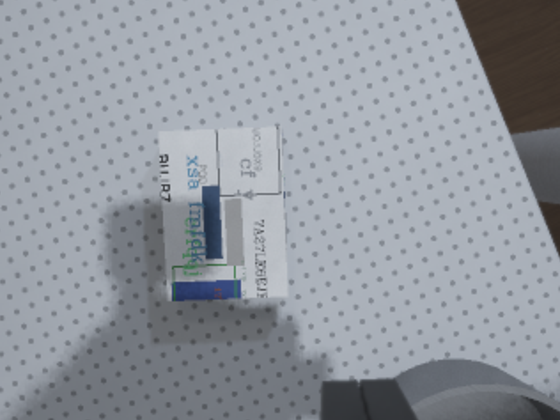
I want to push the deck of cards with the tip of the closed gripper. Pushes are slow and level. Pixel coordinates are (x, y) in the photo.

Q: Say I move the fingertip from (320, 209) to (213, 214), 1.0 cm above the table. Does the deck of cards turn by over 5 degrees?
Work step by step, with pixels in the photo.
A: In the photo, it goes mostly left.
The center of mass is at (226, 213).
The push's line passes through the center of mass.
Pushing left, through the center of mass, slides it with almost no turn.
Answer: No.
